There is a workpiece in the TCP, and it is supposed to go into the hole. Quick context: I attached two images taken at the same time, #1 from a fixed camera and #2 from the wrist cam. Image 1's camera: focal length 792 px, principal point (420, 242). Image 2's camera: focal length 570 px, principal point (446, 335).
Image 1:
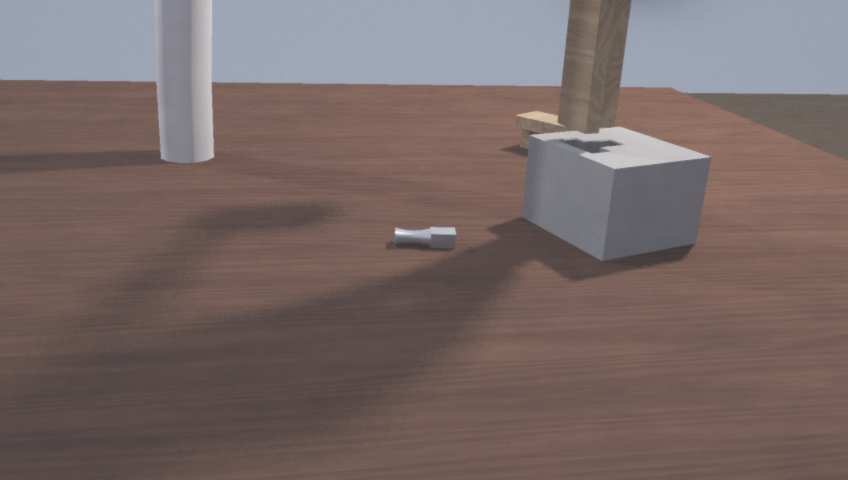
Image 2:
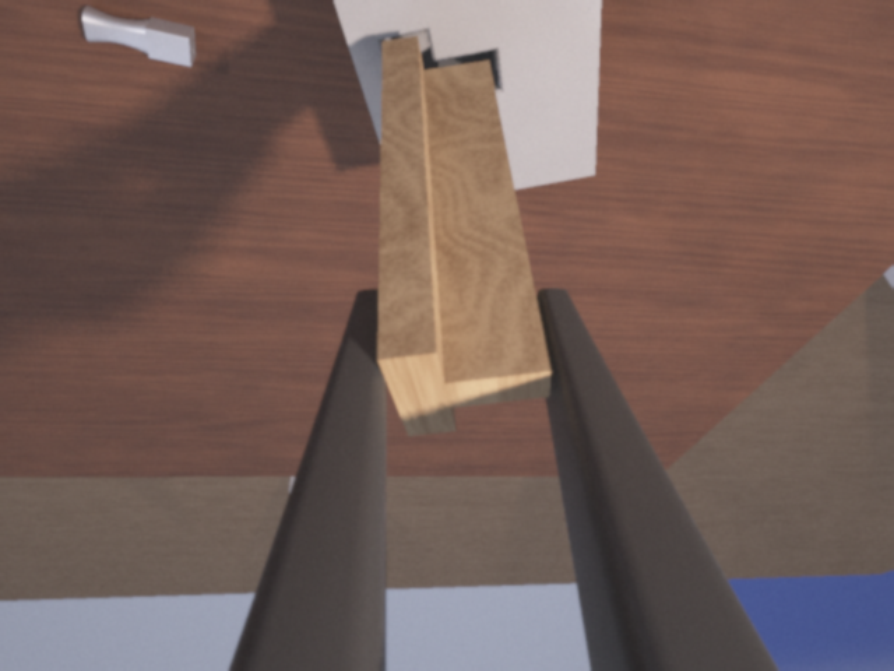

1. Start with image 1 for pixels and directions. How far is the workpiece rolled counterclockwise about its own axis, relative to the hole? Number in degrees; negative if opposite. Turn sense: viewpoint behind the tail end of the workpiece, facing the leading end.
-3
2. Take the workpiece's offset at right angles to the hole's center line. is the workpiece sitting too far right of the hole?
no
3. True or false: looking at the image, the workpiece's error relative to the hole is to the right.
False
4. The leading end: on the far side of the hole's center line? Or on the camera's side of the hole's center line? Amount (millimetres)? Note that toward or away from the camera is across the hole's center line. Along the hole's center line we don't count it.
4.2 mm to the far side
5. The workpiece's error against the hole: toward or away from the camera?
Away
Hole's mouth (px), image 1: (595, 144)
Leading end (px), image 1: (590, 127)
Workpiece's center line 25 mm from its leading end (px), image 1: (594, 94)
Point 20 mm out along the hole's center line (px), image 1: (599, 117)
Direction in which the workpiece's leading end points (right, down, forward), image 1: [-0.04, 0.93, 0.36]
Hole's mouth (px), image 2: (446, 81)
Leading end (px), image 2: (441, 82)
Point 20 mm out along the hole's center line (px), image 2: (449, 111)
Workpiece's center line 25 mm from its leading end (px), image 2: (445, 122)
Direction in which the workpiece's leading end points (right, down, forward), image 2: [-0.06, -0.81, 0.59]
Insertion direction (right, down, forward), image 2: [-0.06, -0.81, 0.59]
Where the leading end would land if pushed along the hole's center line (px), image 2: (439, 66)
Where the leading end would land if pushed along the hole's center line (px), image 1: (588, 142)
